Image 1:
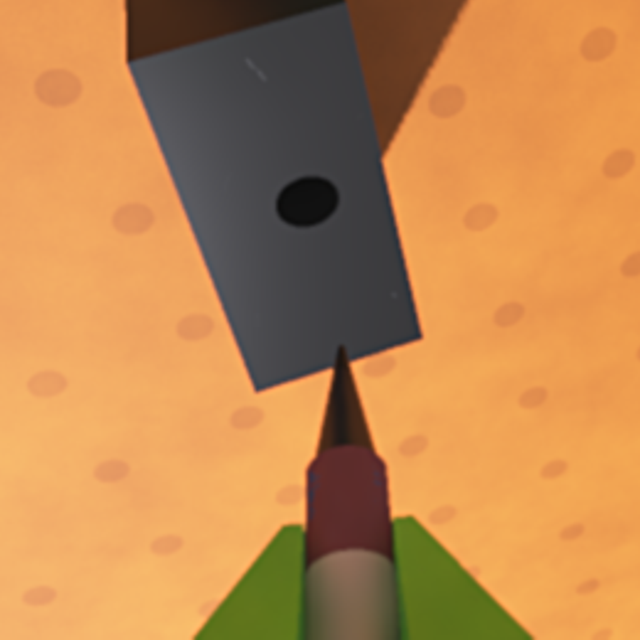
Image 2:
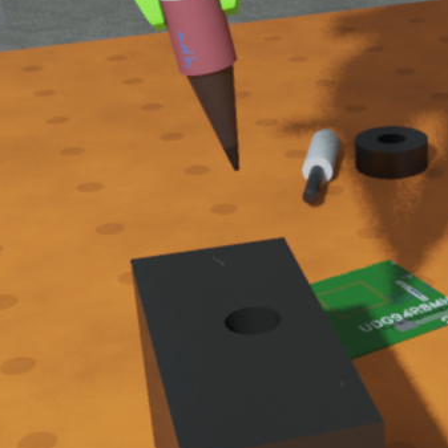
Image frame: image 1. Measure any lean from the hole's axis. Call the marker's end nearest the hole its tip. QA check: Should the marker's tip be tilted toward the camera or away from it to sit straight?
The tip should be tilted 2° toward the camera.
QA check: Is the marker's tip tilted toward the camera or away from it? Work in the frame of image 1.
The tip is tilted 2° away from the camera.
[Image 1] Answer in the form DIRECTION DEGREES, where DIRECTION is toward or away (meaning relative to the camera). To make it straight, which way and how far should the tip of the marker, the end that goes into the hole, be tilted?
toward 2
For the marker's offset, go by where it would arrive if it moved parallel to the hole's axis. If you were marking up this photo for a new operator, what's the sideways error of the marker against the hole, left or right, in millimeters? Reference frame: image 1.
Left, 1 mm
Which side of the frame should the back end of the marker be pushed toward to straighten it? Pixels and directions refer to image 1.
Right
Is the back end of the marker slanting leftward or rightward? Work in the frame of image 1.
It slants leftward.
